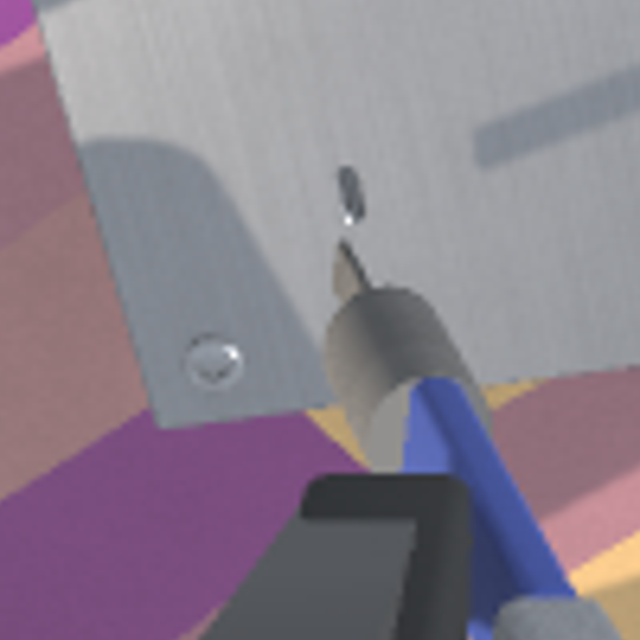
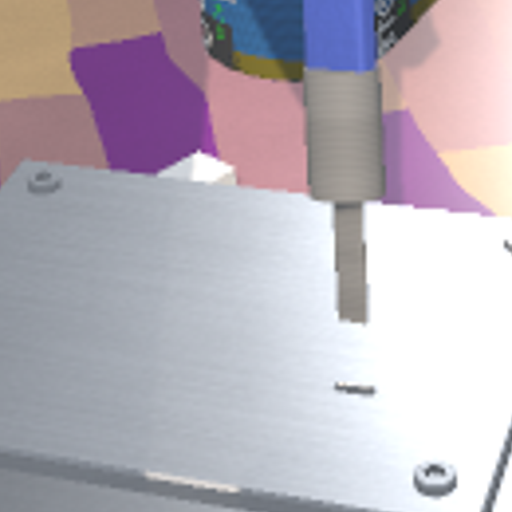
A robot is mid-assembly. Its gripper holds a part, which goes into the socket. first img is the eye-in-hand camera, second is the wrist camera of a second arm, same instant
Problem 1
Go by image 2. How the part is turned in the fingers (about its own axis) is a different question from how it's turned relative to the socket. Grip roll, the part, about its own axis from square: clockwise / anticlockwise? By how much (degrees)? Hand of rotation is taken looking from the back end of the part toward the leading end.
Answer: Unclear from this view: probably between 21° clockwise and 8° anticlockwise. A closer look or another angle would help.

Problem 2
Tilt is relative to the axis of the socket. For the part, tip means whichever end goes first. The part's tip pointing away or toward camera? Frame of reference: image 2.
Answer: toward

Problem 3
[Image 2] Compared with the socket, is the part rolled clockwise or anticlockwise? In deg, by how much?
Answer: Hard to tell from this view: probably between 25° clockwise and 4° anticlockwise. I'd look again from closer, or from another side.
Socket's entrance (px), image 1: (351, 195)
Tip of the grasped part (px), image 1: (339, 264)
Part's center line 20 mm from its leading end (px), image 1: (407, 395)
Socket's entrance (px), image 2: (355, 388)
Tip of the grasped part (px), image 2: (353, 321)
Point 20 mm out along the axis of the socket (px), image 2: (346, 223)
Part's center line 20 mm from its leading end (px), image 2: (344, 126)
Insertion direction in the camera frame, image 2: [0.06, 0.92, 0.38]
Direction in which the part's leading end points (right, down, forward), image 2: [0.05, 1.00, 0.05]
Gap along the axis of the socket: 8.4 mm
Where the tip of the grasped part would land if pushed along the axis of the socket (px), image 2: (357, 389)
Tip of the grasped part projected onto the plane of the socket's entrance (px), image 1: (351, 197)

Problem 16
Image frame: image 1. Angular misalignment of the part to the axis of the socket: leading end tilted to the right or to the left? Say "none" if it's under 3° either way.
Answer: Left

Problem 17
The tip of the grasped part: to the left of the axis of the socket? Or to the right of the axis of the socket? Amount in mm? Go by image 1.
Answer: 0.1 mm right

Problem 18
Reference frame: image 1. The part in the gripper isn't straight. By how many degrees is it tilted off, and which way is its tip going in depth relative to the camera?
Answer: 12°, tip away from the camera

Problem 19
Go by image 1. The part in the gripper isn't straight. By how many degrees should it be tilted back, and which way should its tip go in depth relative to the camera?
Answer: 12°, tip toward the camera
